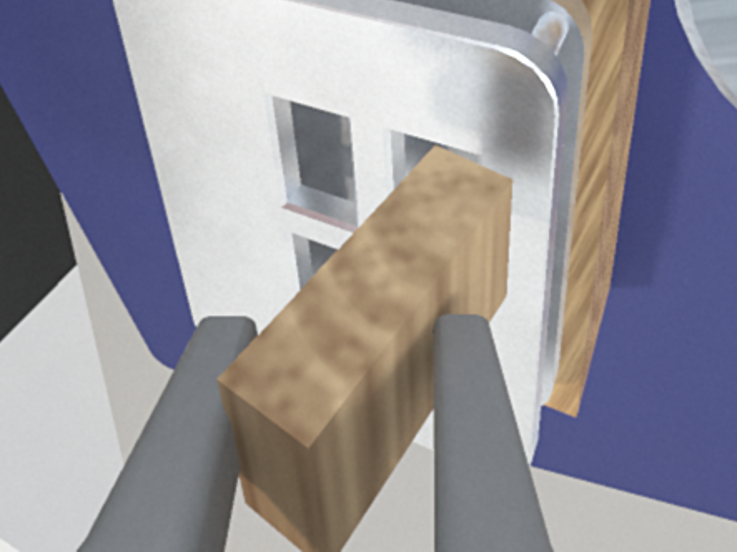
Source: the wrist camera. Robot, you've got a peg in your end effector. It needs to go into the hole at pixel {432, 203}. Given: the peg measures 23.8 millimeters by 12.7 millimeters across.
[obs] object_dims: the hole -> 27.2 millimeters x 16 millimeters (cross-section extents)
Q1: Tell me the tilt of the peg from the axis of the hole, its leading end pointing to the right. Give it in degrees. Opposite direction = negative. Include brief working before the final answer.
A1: Leading end at (471, 222)
30 mm back along its center line: (345, 386)
If it were straight, that would be at (382, 408)
The difference has a component of 43.1 px to the left
At about 8.66 px/mm, that's 43.1 / 8.66 = 5.0 mm
Its tail end leans asin(5.0 / 30) = 10° that way, so its leading end points to the right
Answer: 10
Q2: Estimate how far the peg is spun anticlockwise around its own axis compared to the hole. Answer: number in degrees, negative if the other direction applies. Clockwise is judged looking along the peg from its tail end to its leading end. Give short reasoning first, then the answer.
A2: Across its leading end, its midline runs from (435, 204) to (509, 240)
Matched to the hole, that would run from (435, 204) to (509, 240)
So it's rolled about 0°
Answer: 0
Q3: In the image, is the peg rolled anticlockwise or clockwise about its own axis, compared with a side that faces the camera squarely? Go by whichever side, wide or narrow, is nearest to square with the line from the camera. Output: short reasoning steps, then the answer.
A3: Across its leading end, its midline runs from (435, 204) to (509, 240)
Square to the camera, that would run from (439, 193) to (505, 251)
So it's rolled about 24° anticlockwise
Answer: anticlockwise
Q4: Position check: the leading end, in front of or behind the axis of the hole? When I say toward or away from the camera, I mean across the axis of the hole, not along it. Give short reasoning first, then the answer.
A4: Leading end at (471, 222), hole at (432, 203)
Gap along the axis ≈ 12.3 mm
Pushed straight in, it lands at (498, 167)
Its miss has a component of 65.0 px toward the viewer
Scale that way ≈ 4.01 px/mm
Offset = 65.0 / 4.01 = 16.2 mm
Answer: in front
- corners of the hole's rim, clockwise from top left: (387, 132), (475, 158), (474, 271), (393, 243)
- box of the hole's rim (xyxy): [387, 132, 475, 271]
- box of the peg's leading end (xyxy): [435, 145, 513, 296]
